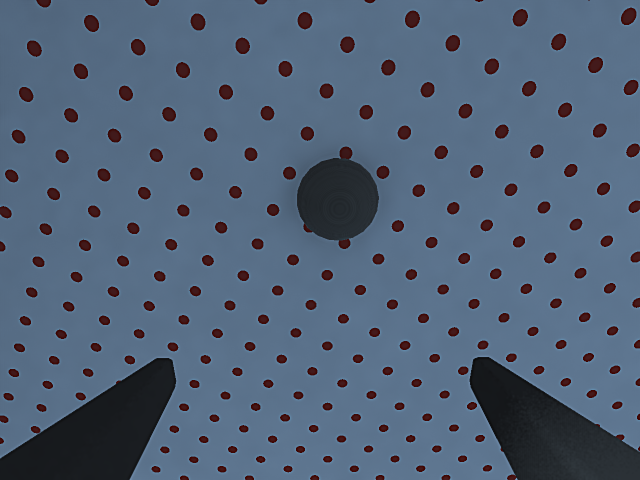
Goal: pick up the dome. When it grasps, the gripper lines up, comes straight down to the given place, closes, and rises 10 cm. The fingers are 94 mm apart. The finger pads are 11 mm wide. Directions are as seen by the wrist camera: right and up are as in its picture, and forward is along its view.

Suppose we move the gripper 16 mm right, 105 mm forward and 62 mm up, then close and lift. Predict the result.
The fingers miss it, and close on air.

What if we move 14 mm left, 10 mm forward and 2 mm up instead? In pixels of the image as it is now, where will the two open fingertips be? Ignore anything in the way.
(145, 352) and (416, 351)

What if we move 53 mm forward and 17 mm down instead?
(224, 360) and (418, 359)

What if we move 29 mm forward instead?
(206, 341) and (437, 340)

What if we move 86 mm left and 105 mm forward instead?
(115, 304) and (260, 303)

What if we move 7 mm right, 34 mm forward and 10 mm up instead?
(226, 315) and (448, 314)

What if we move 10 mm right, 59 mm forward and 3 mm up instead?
(248, 316) and (435, 316)

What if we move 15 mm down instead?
(174, 418) and (471, 417)
